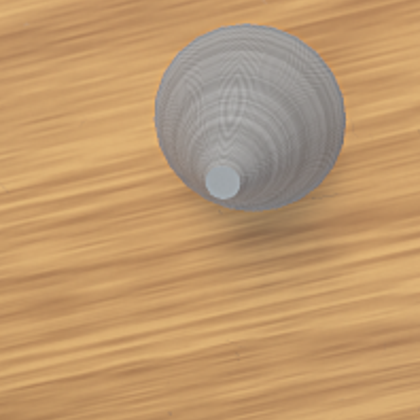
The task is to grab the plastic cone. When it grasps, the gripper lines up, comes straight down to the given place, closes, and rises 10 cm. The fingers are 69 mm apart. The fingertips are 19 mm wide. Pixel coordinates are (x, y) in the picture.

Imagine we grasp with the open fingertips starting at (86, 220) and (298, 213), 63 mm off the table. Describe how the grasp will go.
A finger catches its edge, and pushes it aside.
